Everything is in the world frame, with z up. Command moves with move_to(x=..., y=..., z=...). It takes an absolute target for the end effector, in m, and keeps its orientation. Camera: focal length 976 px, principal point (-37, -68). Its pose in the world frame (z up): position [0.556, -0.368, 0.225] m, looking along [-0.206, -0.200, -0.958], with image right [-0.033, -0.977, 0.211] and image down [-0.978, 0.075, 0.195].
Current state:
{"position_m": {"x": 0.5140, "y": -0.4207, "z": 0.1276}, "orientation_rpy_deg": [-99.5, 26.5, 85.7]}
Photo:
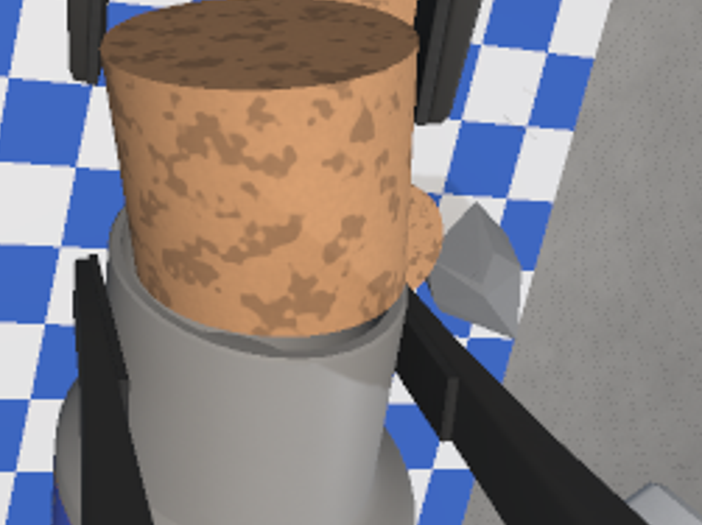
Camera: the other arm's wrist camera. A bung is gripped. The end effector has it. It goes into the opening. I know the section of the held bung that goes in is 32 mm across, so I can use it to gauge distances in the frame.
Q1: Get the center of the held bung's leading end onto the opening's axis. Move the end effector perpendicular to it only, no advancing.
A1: move_to(x=0.5150, y=-0.4233, z=0.1209)

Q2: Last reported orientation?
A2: [-99.5, 26.5, 85.7]
